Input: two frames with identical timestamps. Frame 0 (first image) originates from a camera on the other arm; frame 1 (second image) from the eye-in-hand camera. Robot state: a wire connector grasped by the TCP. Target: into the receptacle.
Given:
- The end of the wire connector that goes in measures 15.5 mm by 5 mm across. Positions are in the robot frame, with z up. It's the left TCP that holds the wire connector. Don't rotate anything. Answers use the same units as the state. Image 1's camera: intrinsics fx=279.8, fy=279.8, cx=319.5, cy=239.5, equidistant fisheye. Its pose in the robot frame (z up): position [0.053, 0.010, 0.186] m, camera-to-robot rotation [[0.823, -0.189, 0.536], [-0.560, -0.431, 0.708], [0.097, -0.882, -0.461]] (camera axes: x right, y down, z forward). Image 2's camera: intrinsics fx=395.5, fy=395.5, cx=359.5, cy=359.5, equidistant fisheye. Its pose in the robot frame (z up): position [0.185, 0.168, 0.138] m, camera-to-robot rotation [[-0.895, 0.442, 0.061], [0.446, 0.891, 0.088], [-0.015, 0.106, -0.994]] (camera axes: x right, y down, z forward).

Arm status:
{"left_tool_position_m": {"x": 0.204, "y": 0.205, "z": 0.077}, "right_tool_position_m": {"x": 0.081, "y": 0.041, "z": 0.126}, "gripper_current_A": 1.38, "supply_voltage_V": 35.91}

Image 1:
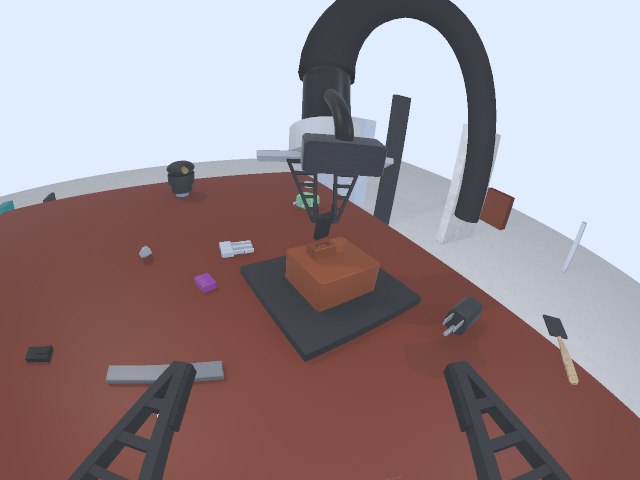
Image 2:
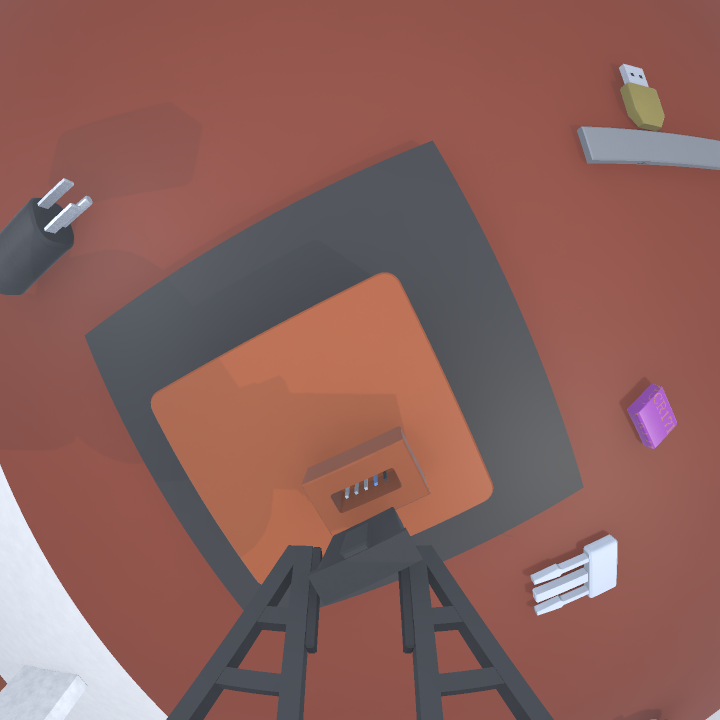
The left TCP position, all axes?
{"x": 0.204, "y": 0.205, "z": 0.077}

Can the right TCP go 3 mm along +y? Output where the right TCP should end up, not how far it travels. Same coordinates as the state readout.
{"x": 0.081, "y": 0.044, "z": 0.126}
